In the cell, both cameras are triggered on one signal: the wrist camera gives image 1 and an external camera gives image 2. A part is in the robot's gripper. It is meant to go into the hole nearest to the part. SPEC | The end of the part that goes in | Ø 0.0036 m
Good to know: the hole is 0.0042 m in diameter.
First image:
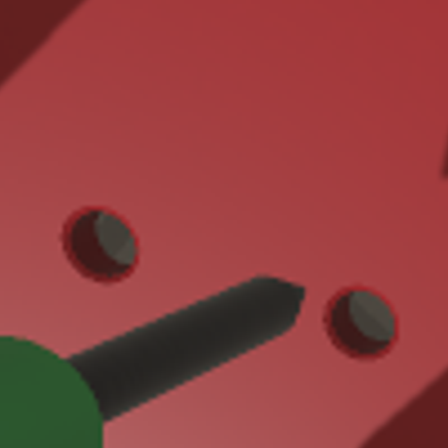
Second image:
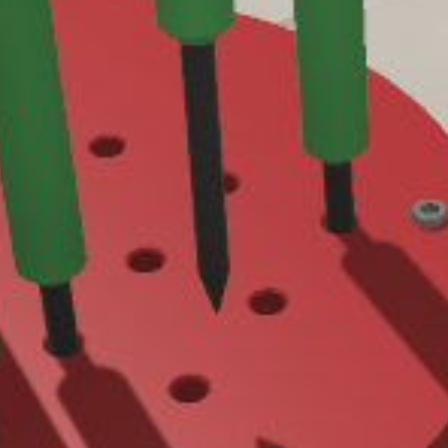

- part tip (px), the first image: (302, 290)

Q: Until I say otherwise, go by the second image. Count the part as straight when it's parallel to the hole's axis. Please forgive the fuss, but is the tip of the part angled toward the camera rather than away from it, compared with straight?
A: Yes
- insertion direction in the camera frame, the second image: [-0.01, 0.75, 0.66]
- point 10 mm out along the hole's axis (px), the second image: (181, 321)
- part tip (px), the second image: (216, 311)
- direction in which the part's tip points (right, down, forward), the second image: [-0.01, 0.82, 0.57]

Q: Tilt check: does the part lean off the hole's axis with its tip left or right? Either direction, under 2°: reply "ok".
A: ok
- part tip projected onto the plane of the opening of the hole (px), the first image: (349, 261)

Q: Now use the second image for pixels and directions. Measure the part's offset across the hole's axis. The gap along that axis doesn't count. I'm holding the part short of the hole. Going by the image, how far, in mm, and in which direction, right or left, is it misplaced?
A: 4 mm, right

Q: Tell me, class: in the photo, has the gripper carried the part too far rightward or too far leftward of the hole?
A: It has carried it too far rightward.
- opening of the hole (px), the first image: (361, 323)
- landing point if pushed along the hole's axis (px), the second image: (224, 391)
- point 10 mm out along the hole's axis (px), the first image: (323, 350)
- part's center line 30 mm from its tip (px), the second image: (199, 69)
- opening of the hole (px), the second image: (189, 388)

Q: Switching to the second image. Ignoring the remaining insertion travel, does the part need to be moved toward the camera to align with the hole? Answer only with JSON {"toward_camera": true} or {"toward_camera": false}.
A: {"toward_camera": false}

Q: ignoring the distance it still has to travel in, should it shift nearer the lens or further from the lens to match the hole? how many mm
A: further from the lens, 1 mm

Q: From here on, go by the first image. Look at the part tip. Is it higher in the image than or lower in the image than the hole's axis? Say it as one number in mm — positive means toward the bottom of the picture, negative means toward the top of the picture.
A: -4
